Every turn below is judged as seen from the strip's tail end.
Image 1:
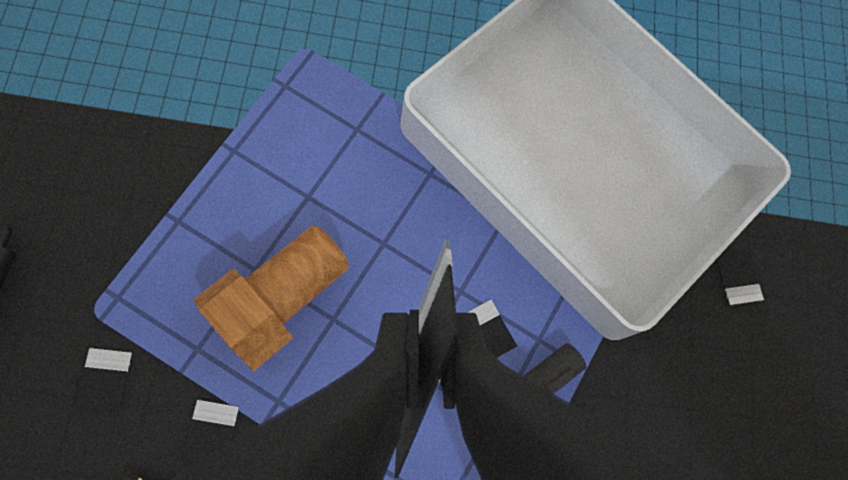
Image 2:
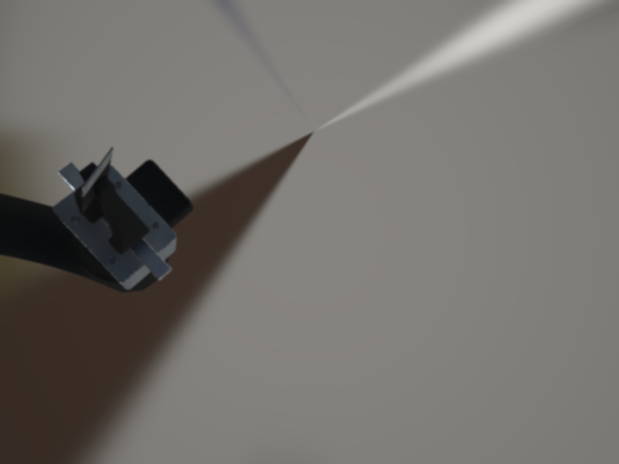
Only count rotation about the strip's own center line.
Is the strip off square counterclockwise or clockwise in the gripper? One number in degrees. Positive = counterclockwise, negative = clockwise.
-19
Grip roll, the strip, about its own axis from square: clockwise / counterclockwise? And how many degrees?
clockwise, 19°
